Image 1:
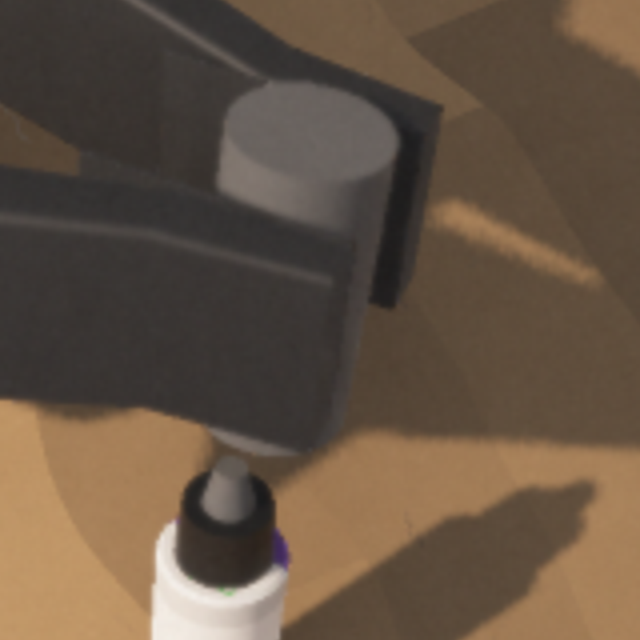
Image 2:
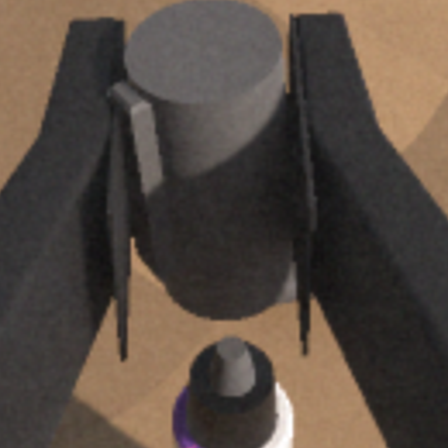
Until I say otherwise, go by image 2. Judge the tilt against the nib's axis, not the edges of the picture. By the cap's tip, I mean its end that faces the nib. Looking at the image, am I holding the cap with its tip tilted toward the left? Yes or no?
No
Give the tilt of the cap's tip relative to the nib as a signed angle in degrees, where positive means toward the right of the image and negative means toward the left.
+4°
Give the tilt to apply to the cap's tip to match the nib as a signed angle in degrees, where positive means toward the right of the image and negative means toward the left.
-4°
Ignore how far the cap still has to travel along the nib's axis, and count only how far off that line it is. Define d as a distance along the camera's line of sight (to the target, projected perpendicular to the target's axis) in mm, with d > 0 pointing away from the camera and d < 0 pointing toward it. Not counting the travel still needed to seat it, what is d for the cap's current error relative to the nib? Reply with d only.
3.6
